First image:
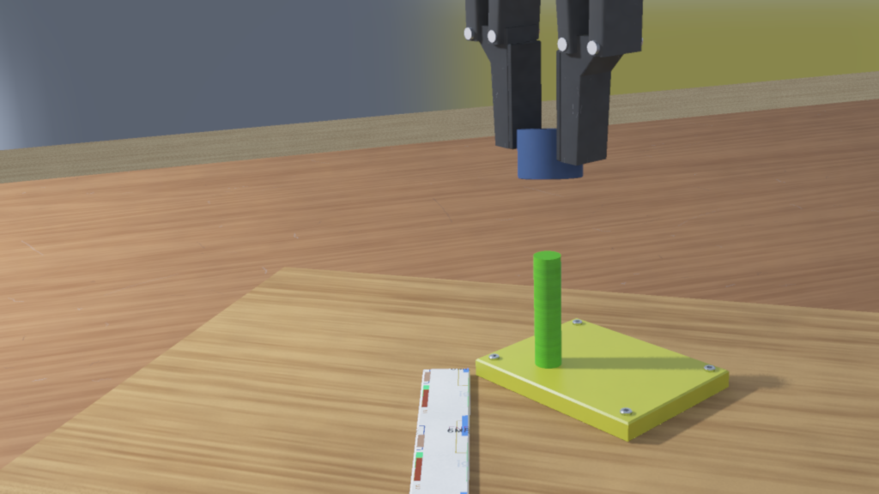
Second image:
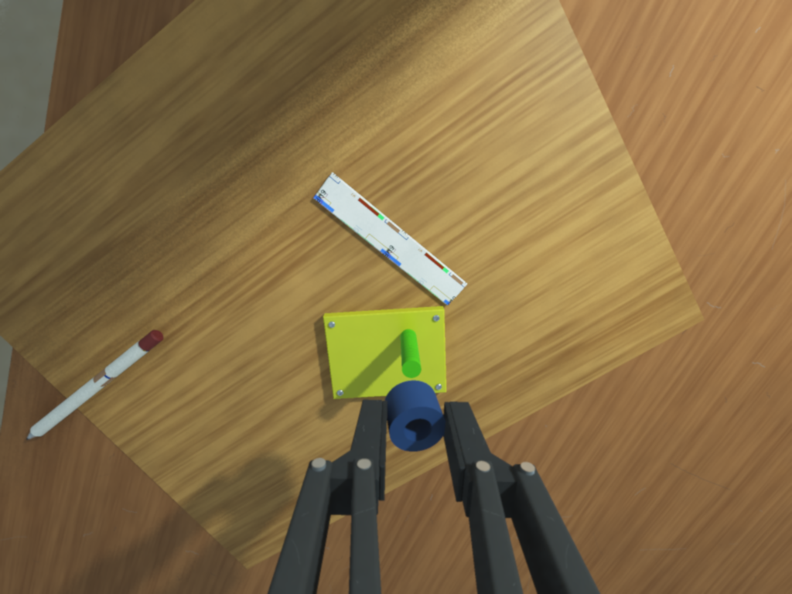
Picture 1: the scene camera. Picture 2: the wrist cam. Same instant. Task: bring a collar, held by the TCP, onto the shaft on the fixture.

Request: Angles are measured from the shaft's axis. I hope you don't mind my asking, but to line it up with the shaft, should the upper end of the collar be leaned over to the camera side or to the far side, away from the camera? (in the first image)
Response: Camera side

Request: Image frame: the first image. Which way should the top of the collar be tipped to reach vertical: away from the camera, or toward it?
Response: toward

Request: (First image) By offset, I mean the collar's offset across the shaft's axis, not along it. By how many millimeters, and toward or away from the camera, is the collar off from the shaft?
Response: 1.5 mm toward the camera.

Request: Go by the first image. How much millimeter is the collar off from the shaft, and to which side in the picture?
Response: 1.5 mm to the right

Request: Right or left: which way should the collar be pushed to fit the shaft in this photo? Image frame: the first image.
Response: It should be pushed to the left.
